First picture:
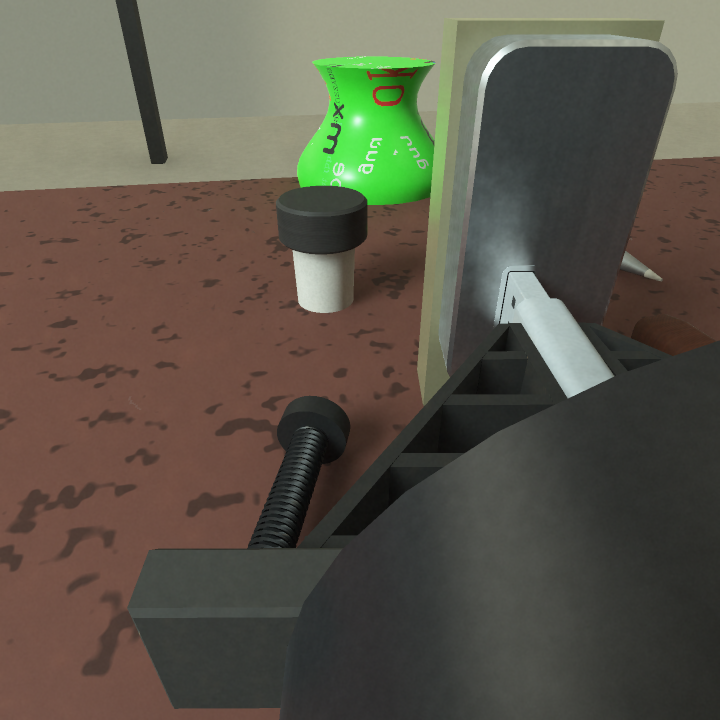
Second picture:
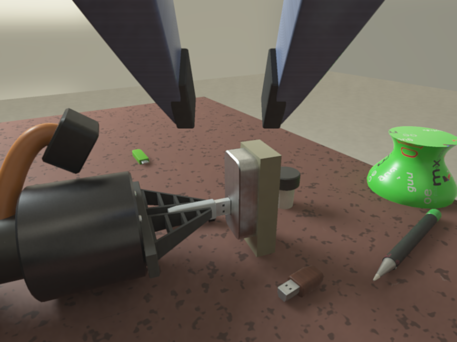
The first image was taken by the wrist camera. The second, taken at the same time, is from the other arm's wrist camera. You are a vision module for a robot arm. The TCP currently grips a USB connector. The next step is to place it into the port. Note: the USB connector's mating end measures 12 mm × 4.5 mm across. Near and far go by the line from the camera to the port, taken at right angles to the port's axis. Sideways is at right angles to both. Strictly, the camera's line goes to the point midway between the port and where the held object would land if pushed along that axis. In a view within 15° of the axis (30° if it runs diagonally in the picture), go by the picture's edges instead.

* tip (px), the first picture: (515, 300)
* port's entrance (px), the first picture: (516, 301)
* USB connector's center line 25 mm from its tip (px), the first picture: (557, 378)
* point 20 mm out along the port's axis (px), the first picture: (547, 360)
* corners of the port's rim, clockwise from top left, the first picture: (508, 270), (536, 270), (523, 329), (497, 329)
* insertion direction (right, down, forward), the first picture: [-0.01, -0.57, 0.82]
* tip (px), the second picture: (229, 205)
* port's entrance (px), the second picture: (229, 205)
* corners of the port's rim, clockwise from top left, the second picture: (228, 197), (231, 200), (231, 214), (228, 211)
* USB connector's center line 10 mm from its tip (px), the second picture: (217, 208)
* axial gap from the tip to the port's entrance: 0 mm
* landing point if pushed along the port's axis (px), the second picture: (229, 205)
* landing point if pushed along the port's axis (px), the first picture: (515, 299)

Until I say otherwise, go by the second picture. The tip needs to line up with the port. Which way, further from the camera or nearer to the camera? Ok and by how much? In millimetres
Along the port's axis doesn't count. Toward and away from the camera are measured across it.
0 mm
